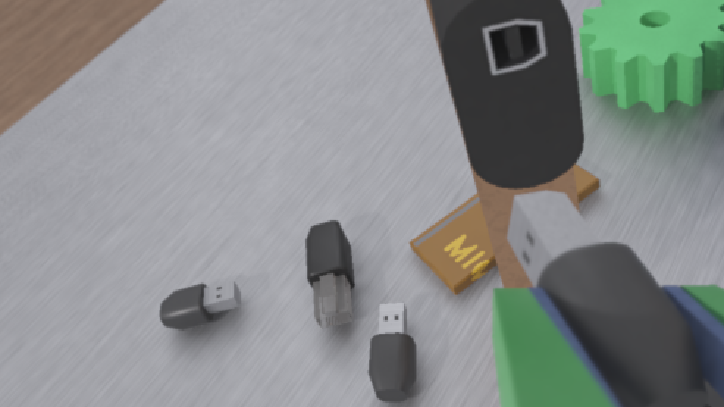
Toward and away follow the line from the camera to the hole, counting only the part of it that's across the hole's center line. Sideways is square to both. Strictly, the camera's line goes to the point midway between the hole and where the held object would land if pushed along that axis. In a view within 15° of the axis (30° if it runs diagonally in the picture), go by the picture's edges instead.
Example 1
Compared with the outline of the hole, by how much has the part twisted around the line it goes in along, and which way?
Clockwise, 16°.

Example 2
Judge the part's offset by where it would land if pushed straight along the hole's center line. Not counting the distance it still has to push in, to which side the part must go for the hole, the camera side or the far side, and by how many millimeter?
To the camera side, 2.8 mm.

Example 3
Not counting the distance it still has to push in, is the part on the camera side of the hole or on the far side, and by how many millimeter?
On the far side, 2.8 mm.

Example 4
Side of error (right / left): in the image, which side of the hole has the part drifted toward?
Left

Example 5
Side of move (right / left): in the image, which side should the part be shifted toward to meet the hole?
Right

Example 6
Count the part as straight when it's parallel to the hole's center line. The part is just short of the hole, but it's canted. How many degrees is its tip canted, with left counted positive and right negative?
+12°

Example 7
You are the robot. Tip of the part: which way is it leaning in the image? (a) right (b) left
b

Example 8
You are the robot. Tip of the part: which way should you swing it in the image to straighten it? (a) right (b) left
a
